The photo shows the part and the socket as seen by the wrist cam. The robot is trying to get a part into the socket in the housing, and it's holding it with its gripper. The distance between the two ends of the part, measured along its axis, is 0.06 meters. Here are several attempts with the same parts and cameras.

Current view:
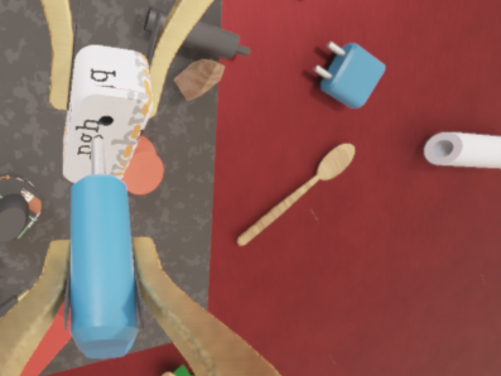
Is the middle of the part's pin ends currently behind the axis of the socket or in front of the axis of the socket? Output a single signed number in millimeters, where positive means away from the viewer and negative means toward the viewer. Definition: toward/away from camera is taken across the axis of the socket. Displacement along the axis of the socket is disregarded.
1.8
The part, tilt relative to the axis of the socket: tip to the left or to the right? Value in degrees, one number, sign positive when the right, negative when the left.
0
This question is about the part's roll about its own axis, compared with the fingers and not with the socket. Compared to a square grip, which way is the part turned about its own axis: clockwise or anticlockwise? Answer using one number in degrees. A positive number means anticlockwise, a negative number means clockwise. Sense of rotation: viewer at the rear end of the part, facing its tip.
0
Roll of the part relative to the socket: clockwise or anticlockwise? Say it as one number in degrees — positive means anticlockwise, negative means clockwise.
12

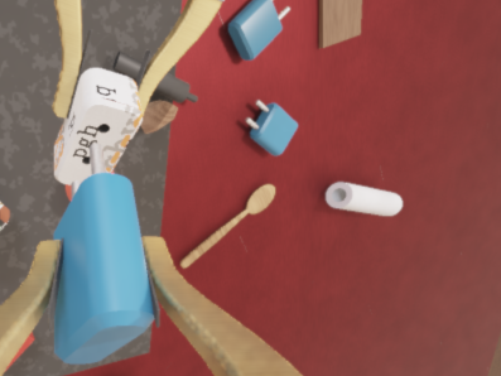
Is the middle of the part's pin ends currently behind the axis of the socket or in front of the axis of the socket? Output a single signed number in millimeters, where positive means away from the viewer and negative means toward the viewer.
-12.2
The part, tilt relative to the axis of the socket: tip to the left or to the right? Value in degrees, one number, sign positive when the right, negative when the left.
-1
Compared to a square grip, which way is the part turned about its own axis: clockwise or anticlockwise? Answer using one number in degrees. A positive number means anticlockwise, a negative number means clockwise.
-23
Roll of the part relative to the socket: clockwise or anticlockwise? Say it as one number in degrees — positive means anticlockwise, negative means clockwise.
-1

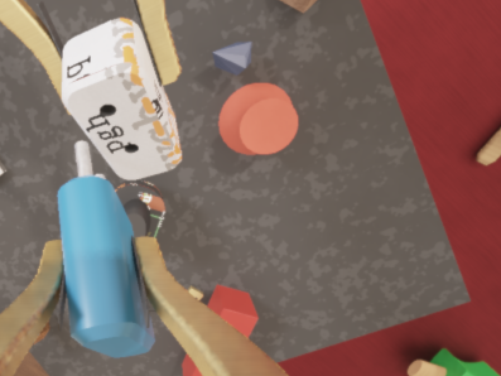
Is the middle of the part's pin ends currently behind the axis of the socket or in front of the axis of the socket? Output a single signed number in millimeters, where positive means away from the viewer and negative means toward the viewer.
13.6
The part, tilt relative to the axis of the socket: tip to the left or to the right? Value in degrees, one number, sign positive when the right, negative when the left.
-6
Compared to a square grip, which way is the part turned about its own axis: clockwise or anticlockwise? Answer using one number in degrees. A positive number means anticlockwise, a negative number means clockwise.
16
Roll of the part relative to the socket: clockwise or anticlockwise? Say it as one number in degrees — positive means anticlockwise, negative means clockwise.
-9

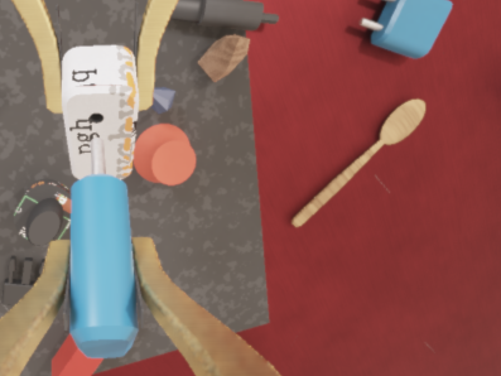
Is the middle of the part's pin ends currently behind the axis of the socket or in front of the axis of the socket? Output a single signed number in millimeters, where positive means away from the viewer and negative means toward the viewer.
0.0
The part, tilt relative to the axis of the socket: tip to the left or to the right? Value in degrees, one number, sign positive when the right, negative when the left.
0
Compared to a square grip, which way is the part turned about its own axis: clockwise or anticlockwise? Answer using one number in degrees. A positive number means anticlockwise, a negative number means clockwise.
0
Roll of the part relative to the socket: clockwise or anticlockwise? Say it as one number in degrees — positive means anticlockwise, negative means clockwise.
0

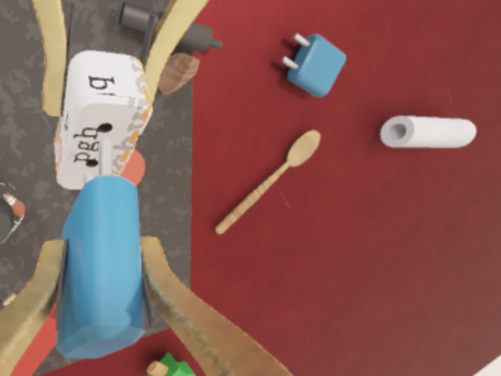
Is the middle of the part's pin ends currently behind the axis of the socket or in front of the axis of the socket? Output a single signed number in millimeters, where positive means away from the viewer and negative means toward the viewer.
2.5
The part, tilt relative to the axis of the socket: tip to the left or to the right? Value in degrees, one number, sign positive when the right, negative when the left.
7
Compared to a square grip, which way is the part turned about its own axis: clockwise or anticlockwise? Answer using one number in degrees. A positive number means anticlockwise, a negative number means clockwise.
-18
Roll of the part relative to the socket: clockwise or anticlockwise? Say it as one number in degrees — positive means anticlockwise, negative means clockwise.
-4

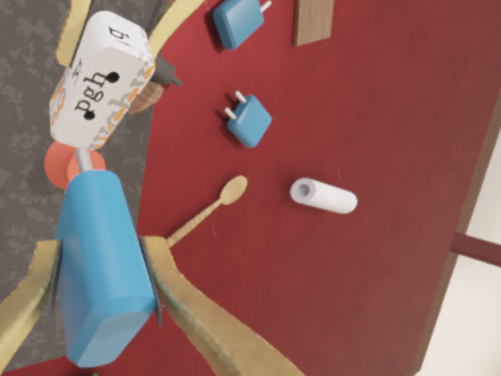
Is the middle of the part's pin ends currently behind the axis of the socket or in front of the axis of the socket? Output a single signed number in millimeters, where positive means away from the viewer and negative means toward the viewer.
6.6
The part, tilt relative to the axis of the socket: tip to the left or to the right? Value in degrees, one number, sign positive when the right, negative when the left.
-5
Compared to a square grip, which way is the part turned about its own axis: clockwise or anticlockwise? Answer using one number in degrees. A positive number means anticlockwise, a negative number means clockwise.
-16
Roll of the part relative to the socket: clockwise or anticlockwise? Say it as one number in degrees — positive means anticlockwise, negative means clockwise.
12

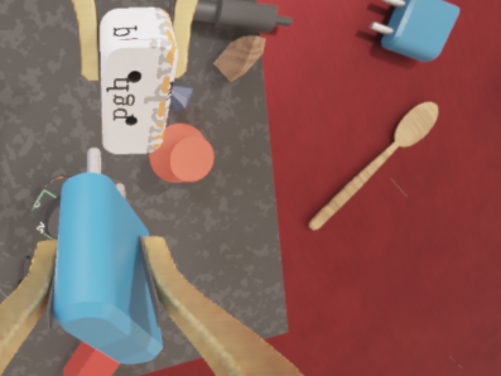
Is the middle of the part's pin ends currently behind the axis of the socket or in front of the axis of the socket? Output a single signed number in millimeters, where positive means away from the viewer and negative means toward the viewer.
11.7
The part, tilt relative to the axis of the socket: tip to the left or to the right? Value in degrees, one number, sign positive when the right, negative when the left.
0
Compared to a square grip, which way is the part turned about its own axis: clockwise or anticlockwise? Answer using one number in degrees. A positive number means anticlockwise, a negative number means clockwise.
27
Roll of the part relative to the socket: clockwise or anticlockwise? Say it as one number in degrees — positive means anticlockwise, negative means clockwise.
27

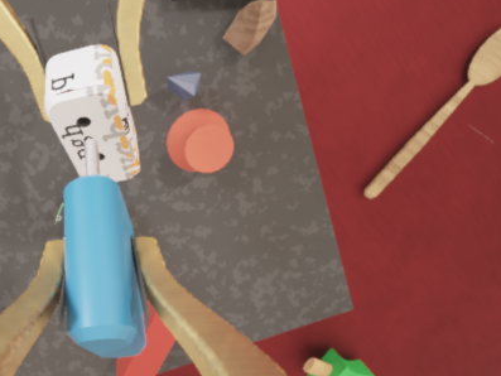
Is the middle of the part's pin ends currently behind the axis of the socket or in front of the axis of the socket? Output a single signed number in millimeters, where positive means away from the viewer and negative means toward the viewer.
0.8
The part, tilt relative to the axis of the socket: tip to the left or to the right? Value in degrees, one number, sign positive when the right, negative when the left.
-1
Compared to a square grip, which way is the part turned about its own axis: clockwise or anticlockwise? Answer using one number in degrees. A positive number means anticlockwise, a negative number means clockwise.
12
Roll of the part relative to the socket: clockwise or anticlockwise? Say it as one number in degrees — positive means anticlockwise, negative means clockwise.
-2
